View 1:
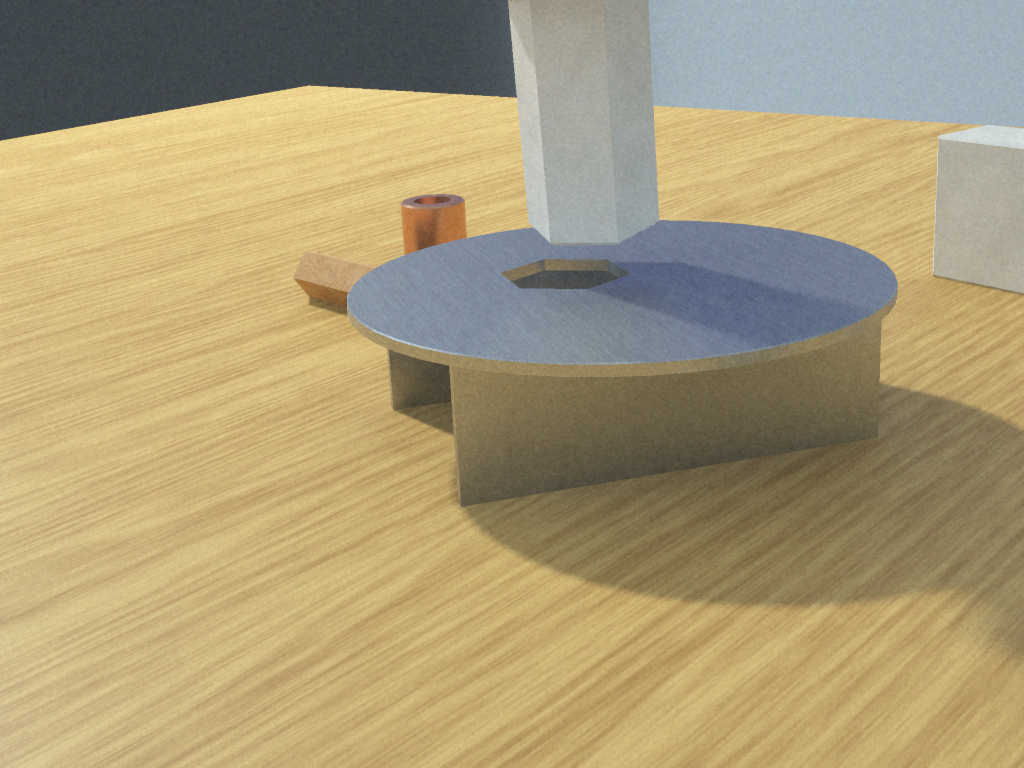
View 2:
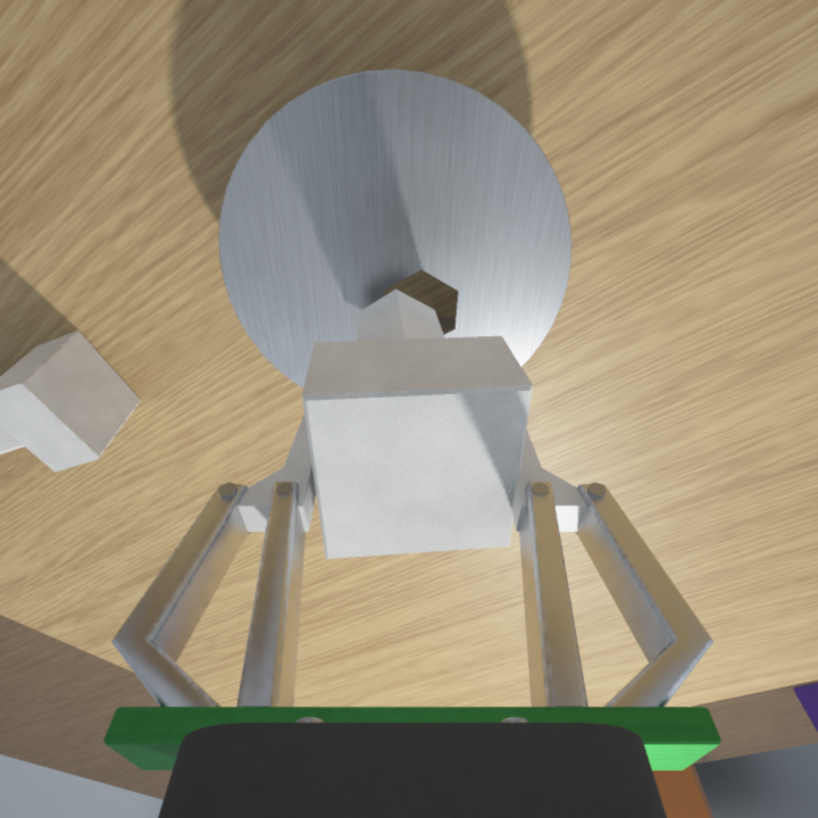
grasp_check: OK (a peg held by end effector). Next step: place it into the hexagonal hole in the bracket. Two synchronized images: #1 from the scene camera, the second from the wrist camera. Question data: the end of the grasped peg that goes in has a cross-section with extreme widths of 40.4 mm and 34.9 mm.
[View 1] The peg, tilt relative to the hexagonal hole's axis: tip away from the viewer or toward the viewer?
Away
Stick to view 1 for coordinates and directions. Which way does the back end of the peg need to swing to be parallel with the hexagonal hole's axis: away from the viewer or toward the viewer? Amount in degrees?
8° away
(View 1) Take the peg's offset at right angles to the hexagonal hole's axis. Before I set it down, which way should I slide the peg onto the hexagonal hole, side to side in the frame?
Left
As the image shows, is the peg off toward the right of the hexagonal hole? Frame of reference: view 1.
Yes
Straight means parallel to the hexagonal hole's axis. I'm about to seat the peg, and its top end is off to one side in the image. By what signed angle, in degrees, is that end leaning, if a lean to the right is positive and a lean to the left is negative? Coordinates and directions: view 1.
-2°
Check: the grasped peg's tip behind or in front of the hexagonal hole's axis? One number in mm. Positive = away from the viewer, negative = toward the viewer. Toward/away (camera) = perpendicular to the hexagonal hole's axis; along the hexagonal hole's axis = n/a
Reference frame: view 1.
+8
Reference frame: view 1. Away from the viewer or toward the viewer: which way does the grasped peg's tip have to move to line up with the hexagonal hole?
Toward
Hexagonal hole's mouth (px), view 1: (565, 273)
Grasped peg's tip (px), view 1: (593, 225)
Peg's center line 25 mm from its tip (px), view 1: (587, 146)
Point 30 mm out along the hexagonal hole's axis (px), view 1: (561, 175)
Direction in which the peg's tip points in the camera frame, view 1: [0.09, 0.89, 0.45]
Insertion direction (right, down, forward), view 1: [0.05, 0.95, 0.32]
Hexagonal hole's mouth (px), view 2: (420, 310)
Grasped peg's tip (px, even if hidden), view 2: (396, 331)
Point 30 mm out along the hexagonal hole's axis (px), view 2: (421, 341)
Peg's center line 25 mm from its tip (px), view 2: (400, 353)
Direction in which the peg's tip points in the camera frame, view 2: [-0.08, -0.52, 0.85]
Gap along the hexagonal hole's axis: 13 mm
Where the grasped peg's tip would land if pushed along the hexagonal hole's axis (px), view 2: (397, 318)
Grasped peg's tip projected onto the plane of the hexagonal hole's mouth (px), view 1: (594, 265)
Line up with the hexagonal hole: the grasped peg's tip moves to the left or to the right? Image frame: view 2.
Right
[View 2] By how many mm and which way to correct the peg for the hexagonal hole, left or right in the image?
11 mm right
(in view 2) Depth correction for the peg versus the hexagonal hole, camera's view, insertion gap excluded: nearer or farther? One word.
nearer
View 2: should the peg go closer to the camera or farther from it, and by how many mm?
closer to the camera, 4 mm
